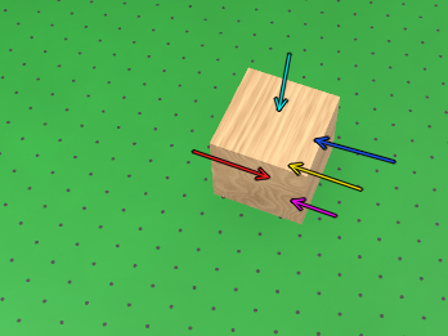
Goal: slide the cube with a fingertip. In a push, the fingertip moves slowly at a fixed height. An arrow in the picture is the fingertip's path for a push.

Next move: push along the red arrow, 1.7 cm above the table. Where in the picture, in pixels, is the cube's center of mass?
(275, 146)

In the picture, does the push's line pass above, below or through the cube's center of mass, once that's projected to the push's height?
Below it

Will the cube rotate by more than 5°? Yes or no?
Yes
